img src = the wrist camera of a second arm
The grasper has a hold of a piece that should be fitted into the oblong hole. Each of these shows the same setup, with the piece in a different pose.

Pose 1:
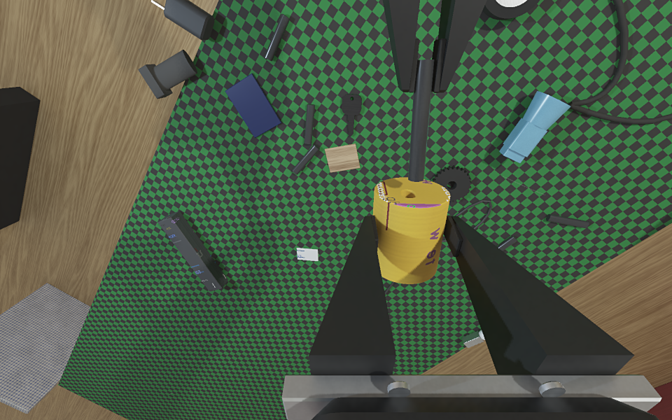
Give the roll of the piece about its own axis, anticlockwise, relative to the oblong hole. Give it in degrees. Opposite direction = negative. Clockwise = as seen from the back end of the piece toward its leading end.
-17
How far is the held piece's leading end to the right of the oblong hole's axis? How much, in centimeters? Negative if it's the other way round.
0.23
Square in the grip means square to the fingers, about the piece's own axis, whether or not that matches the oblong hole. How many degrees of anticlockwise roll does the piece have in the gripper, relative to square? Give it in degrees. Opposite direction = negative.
-17
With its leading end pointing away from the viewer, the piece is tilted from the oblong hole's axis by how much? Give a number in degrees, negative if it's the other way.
-1
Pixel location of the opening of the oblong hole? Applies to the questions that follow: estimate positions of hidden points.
(408, 193)
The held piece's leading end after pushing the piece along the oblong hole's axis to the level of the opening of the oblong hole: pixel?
(414, 193)

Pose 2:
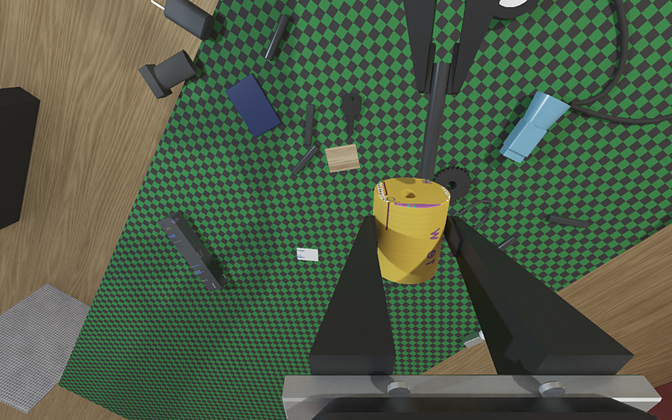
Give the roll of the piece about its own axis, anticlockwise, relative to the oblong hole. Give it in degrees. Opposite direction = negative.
-13
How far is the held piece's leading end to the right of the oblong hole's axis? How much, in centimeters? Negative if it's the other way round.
0.63
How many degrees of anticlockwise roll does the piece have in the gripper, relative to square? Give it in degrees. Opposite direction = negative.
4
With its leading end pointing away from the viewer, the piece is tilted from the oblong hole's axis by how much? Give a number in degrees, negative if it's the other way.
0
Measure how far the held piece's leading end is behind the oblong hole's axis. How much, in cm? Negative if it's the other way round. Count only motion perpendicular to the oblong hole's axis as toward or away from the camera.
0.80
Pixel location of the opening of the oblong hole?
(408, 193)
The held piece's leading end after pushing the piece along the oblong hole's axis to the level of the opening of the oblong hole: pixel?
(424, 188)

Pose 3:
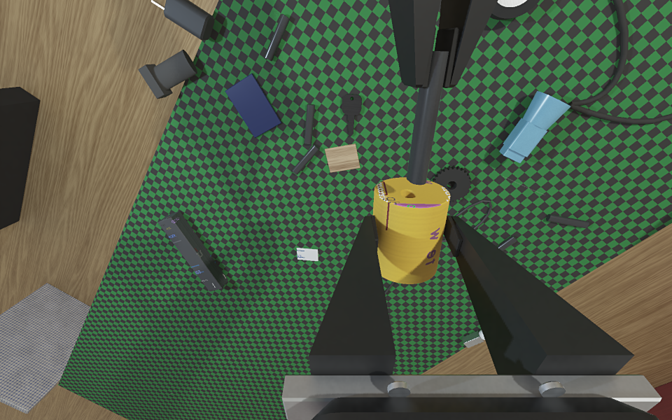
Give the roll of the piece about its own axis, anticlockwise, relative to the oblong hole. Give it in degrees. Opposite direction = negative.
16
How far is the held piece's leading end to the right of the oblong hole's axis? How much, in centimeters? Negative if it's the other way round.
0.23
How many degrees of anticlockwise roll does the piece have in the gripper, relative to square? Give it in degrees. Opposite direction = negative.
-2
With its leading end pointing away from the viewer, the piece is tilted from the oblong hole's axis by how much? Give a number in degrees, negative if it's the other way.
0
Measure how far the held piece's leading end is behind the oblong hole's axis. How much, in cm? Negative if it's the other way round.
-0.84
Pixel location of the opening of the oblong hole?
(408, 193)
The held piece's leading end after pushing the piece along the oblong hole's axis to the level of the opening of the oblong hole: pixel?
(413, 202)

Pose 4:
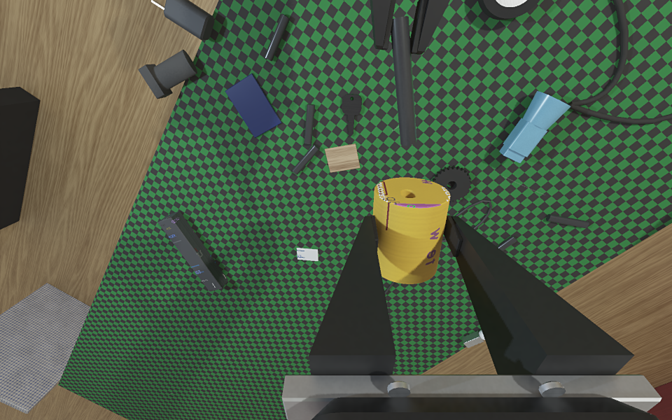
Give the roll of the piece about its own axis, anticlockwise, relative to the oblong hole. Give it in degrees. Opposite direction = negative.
-17
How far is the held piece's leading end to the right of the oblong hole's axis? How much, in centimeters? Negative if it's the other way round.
-0.21
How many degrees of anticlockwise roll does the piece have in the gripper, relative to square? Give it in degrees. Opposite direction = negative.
-17
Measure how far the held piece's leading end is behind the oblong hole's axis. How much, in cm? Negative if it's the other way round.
0.55
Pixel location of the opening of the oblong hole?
(408, 193)
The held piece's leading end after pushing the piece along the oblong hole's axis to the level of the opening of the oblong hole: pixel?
(403, 188)

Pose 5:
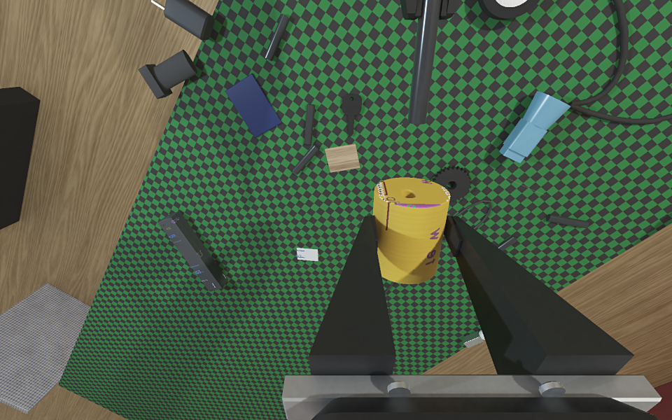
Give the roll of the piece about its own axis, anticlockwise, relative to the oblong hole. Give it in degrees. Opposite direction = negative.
0
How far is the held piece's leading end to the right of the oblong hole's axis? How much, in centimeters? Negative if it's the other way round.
0.00
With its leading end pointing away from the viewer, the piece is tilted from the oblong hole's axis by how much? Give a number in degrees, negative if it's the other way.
0
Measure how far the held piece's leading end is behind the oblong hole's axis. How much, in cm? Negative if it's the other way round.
0.00
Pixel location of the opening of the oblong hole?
(408, 193)
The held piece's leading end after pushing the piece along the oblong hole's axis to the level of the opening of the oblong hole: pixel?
(408, 193)

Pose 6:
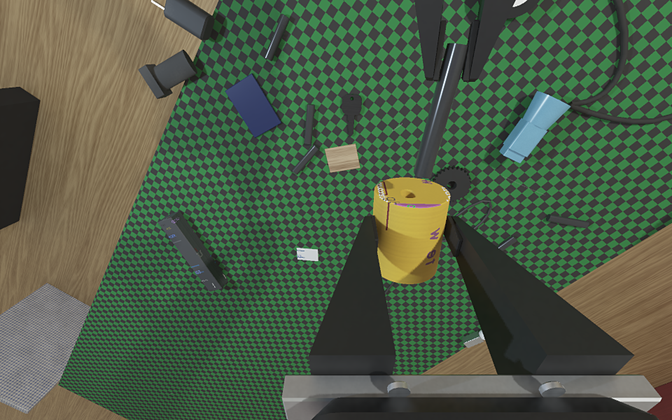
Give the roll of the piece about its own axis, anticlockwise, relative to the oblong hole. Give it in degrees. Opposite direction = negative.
-2
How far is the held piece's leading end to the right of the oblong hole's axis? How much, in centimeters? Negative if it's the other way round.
0.42
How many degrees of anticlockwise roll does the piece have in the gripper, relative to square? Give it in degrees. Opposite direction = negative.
13
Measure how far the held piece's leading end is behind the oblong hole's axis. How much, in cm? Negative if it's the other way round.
-0.71
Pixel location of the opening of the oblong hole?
(408, 193)
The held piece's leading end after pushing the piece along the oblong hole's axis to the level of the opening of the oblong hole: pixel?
(418, 202)

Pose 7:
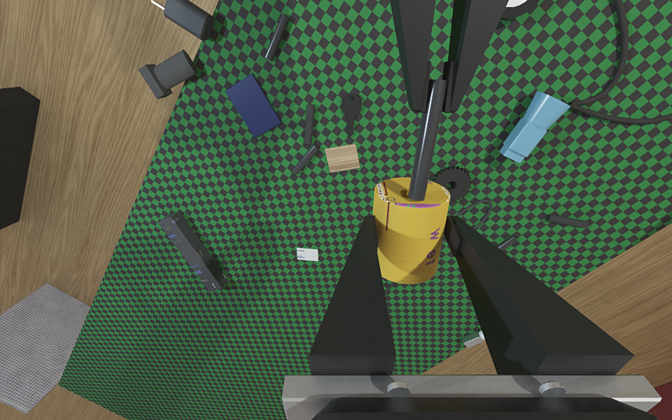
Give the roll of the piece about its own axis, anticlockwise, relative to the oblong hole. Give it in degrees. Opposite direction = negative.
0
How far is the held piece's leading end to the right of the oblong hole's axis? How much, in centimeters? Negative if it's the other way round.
0.33
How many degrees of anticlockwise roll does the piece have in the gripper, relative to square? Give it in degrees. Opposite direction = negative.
0
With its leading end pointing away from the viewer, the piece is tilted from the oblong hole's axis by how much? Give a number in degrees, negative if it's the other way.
-9
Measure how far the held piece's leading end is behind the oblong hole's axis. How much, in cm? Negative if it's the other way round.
-0.50
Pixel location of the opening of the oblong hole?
(408, 193)
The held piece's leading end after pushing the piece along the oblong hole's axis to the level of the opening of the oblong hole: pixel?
(415, 199)

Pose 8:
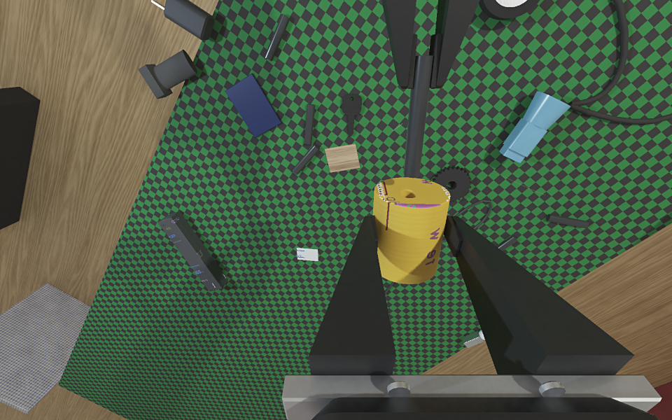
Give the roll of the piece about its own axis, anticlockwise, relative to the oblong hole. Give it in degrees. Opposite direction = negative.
-2
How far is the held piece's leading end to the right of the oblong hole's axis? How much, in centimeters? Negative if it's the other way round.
0.03
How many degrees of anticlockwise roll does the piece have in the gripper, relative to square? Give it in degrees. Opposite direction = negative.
0
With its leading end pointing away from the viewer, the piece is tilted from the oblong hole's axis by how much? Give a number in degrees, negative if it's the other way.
1
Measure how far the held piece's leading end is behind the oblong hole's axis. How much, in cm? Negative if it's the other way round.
0.15
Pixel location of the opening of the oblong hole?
(408, 193)
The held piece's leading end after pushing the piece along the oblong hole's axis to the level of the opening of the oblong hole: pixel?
(409, 192)
